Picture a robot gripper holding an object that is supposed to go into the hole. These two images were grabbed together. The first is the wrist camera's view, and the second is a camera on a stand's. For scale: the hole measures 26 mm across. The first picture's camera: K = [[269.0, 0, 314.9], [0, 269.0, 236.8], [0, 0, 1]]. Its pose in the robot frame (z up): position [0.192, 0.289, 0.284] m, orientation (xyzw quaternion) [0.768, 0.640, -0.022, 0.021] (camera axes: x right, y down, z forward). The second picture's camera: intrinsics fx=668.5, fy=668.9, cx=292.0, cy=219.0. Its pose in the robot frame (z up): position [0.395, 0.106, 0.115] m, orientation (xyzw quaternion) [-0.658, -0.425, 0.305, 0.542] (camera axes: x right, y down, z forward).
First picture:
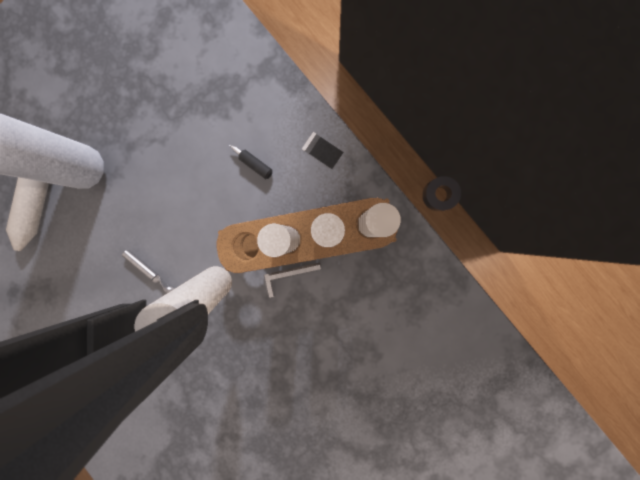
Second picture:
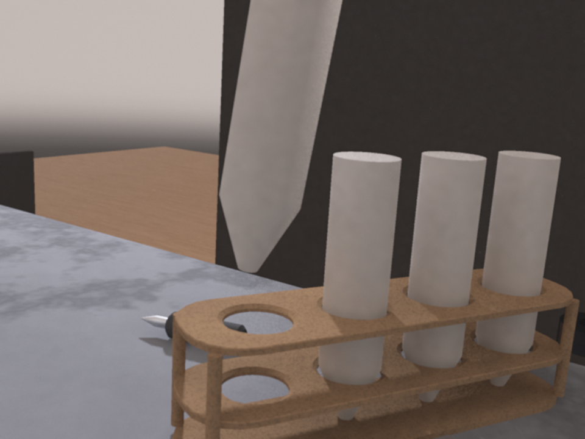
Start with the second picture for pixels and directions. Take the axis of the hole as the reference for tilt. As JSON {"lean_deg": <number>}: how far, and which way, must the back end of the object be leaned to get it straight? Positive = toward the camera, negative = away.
{"lean_deg": -4}
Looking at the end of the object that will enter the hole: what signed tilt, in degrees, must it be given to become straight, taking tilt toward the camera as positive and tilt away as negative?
4°
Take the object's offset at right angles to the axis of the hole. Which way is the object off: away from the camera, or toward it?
toward
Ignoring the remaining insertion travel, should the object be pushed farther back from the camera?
Yes.
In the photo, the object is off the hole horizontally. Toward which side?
The left side
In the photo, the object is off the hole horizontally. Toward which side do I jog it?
The right side
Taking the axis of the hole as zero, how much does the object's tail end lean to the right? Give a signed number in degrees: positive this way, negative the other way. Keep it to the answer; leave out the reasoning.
7
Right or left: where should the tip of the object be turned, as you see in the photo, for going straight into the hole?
right
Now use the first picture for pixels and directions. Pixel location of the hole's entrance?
(245, 247)
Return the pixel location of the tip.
(224, 275)
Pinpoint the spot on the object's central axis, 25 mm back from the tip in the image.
(215, 282)
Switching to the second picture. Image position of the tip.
(247, 268)
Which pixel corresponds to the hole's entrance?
(258, 317)
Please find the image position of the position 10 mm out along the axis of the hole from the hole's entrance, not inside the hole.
(259, 291)
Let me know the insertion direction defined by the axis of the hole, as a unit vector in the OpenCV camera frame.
[-0.06, 0.97, 0.23]
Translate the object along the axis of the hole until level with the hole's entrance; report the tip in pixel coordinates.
(244, 346)
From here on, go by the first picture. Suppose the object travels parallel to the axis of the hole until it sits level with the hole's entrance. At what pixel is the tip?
(235, 271)
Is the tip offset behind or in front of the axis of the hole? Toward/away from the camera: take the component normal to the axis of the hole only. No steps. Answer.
behind
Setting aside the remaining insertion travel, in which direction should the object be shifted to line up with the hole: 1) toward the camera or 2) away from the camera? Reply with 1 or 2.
1
